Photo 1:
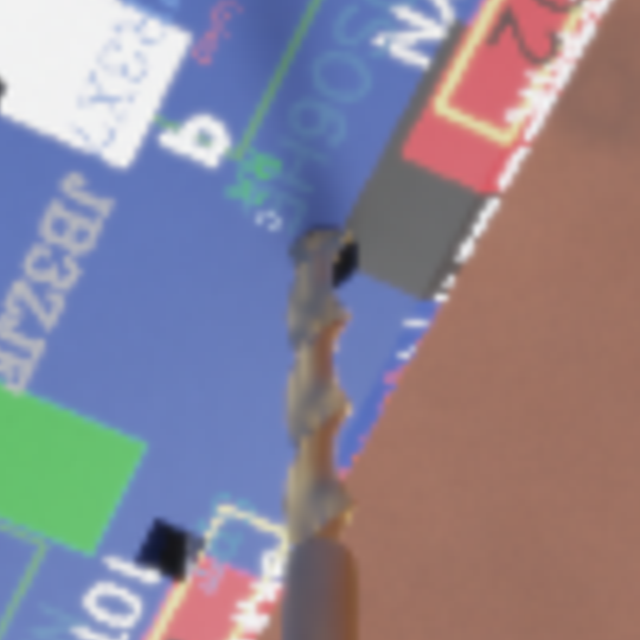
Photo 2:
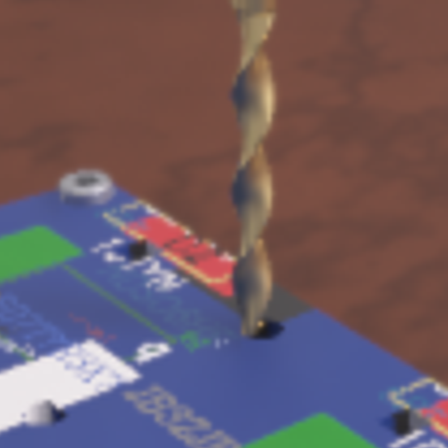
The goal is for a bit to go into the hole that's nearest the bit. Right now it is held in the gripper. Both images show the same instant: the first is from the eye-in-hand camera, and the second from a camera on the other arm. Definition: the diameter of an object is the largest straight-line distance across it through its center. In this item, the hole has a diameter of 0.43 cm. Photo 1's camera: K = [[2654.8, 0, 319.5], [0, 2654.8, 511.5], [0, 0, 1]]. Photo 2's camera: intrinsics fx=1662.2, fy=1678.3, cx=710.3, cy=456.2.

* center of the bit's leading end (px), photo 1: (318, 243)
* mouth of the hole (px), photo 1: (325, 257)
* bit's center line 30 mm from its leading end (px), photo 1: (319, 518)
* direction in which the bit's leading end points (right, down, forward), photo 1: [0.00, -0.58, 0.82]
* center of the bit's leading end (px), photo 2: (250, 327)
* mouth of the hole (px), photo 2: (262, 329)
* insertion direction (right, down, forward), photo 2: [-0.05, 0.83, 0.55]
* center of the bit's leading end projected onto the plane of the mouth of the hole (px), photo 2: (250, 329)
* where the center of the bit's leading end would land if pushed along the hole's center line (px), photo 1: (318, 242)
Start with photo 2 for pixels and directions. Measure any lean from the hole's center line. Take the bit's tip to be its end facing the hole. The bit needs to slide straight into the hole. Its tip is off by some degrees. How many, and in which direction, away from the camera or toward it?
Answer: 4 degrees, away from the camera.
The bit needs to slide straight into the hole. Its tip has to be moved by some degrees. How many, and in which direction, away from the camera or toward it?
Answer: 4 degrees, toward the camera.
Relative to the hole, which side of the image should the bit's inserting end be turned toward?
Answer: Right
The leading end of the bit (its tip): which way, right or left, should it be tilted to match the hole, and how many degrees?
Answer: Right, 6°
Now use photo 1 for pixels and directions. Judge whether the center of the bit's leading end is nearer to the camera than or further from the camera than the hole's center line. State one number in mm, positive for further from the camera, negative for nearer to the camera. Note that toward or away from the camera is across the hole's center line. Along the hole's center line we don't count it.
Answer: -1.1
